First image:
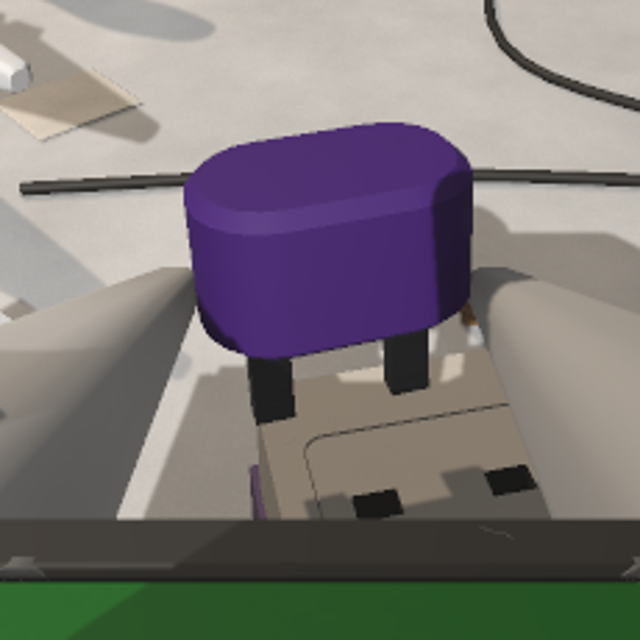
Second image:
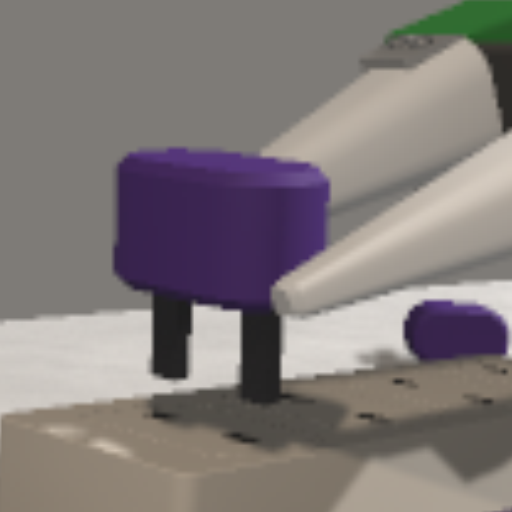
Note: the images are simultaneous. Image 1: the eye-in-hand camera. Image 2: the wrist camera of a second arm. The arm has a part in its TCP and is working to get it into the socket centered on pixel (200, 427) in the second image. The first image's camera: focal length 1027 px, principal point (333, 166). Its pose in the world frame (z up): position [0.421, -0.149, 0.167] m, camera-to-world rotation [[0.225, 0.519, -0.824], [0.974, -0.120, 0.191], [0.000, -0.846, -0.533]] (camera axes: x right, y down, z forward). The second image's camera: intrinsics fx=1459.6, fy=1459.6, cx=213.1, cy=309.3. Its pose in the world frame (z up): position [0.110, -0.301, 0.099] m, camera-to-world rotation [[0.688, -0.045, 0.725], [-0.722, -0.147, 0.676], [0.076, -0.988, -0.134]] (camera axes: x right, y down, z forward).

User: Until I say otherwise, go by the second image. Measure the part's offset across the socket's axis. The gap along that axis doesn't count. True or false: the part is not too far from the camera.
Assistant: True
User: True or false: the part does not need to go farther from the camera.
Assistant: False
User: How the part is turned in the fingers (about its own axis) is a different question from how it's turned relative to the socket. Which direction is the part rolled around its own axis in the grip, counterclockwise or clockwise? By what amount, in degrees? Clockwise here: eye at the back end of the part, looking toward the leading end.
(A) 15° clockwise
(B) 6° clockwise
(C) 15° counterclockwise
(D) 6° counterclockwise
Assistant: C
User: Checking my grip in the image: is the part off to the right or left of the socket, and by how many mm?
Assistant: Right, 2 mm
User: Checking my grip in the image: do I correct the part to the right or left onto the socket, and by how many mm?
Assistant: Left, 2 mm
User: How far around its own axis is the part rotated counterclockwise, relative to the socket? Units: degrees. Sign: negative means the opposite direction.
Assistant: +2
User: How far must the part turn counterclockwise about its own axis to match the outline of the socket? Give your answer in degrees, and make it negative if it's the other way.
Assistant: -2
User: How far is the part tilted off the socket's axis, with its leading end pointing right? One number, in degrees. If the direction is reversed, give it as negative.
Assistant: +3
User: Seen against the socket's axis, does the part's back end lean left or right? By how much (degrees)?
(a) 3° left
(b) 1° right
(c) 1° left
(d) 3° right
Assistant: a
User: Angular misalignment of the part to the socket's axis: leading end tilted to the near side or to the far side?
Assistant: Far side
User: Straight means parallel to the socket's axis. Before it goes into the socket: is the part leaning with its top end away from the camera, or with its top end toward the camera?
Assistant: toward
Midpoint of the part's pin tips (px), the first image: (341, 400)
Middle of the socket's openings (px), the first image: (444, 492)
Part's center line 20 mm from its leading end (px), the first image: (335, 296)
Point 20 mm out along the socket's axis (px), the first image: (452, 400)
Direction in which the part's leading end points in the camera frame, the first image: [0.05, 0.89, 0.46]
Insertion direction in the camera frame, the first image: [0.00, 0.85, 0.53]
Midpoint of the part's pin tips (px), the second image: (213, 389)
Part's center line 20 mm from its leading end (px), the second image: (216, 283)
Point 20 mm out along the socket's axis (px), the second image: (207, 327)
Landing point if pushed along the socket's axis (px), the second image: (208, 449)
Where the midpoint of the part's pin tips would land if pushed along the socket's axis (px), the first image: (340, 450)
